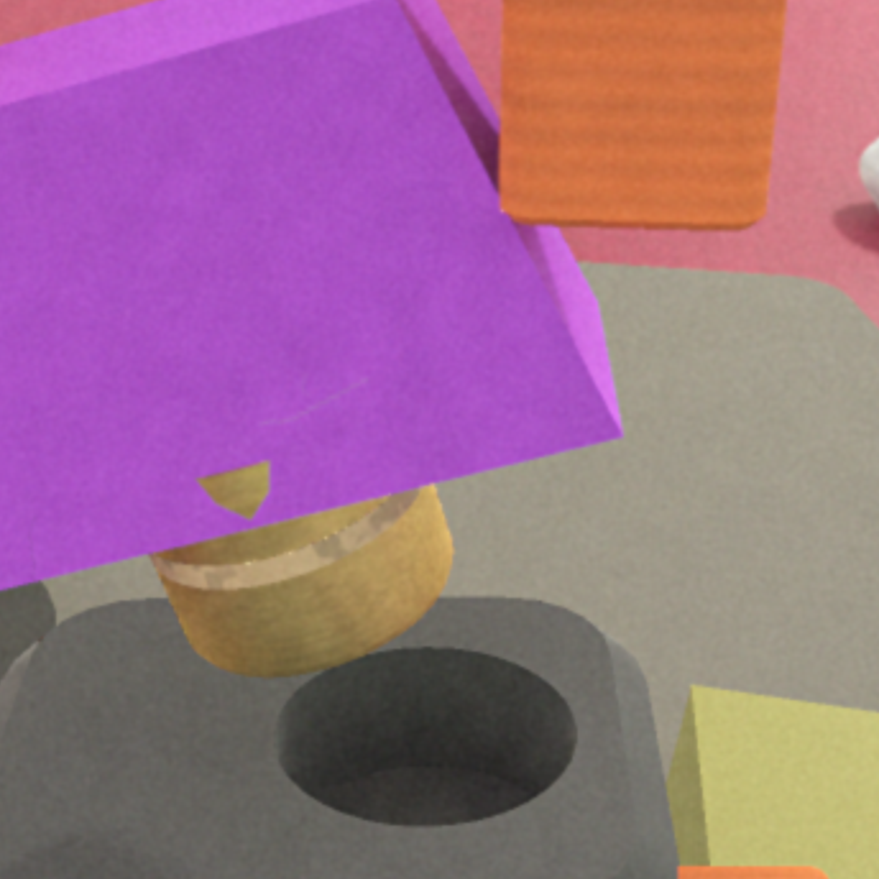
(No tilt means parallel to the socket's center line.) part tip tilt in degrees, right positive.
16
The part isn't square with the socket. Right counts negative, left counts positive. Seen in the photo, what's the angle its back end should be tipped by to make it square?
-16°
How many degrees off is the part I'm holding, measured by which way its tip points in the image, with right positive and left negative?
16°
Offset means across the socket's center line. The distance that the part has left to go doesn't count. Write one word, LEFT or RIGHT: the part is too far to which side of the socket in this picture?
LEFT
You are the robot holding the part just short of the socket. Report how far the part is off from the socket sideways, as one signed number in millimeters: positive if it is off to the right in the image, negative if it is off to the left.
-5.3 mm
